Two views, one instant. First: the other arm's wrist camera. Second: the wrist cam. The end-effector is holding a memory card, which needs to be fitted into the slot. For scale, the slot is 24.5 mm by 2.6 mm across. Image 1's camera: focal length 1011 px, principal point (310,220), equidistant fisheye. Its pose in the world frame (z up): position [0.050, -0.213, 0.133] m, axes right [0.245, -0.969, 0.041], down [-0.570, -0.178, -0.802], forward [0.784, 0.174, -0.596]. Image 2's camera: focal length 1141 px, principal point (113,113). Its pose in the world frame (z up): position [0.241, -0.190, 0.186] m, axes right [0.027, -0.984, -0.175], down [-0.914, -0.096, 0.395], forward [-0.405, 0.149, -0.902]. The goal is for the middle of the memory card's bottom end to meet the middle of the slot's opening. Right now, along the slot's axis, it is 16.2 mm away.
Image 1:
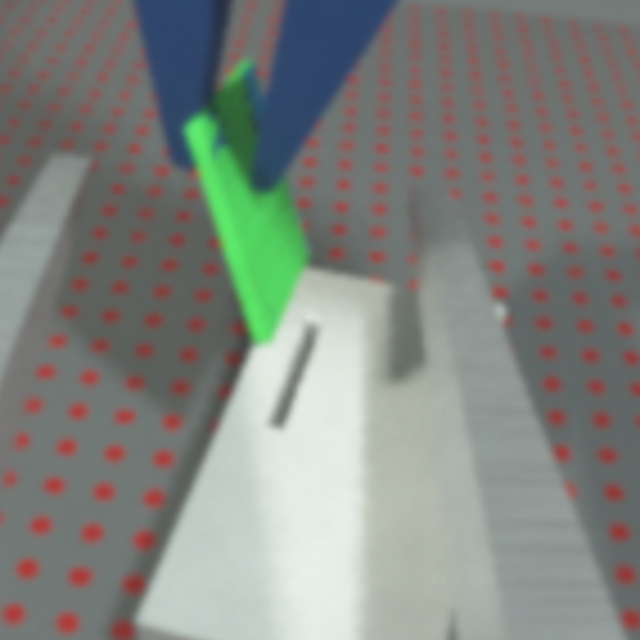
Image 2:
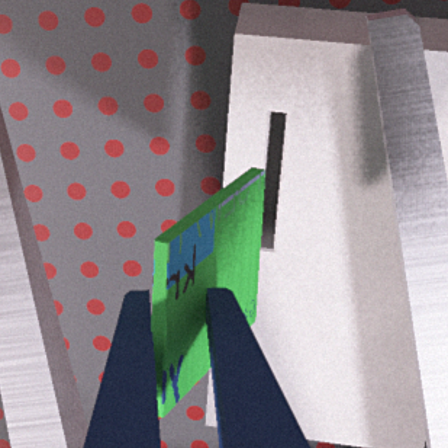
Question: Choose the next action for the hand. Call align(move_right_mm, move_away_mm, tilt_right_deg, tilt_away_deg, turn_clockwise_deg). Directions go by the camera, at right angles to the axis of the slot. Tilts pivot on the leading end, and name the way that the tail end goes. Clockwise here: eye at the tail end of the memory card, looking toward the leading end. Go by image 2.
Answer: align(1.5, -2.3, 19, 6, 3)
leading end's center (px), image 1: (285,298)
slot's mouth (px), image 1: (296,370)
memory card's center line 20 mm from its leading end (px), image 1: (247,173)
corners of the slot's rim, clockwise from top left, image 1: (308,317), (323,321), (283,428), (266,424)
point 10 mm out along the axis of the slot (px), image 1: (298,322)
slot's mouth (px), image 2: (271,183)
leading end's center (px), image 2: (254,244)
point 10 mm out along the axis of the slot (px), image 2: (268,212)
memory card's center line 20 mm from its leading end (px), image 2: (198,294)
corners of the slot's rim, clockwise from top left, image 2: (270,112), (286,113), (273,250), (257,248)
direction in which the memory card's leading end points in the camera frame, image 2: [0.48, -0.24, 0.84]
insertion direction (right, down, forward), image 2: [0.18, -0.39, 0.90]
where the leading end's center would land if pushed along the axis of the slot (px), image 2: (260,194)
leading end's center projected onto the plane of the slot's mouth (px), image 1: (282,377)
